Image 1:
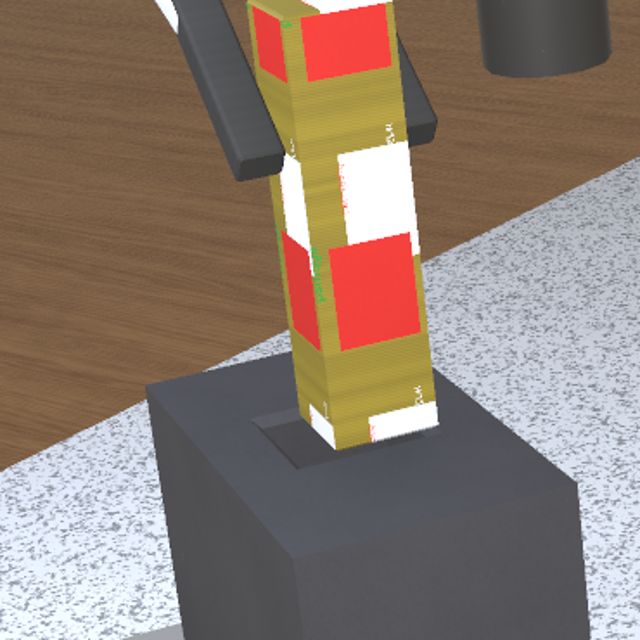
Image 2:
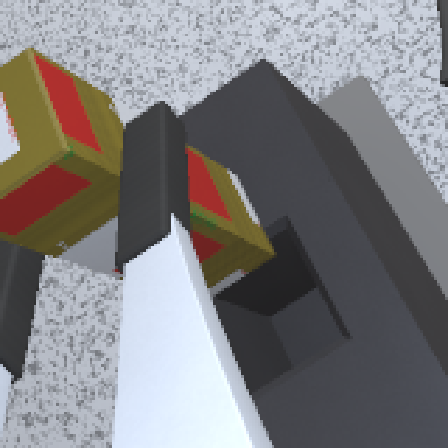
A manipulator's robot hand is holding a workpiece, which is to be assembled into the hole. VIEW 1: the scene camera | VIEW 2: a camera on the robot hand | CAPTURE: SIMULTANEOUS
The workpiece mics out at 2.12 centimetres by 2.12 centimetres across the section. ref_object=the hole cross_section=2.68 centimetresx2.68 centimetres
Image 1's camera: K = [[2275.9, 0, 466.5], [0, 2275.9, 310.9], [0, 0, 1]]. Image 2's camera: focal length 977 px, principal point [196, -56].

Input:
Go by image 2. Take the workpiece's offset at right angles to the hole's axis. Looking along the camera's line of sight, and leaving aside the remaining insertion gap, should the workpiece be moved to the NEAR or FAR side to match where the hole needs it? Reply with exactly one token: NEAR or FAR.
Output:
NEAR

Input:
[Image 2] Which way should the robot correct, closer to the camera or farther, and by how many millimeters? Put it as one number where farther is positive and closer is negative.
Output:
-12.8 mm

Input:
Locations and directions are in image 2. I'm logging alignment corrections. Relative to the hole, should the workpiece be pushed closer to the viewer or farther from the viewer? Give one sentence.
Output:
It should be pushed closer to the viewer.

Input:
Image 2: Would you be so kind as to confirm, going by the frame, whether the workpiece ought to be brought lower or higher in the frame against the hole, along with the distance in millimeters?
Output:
Lower, 10.5 mm
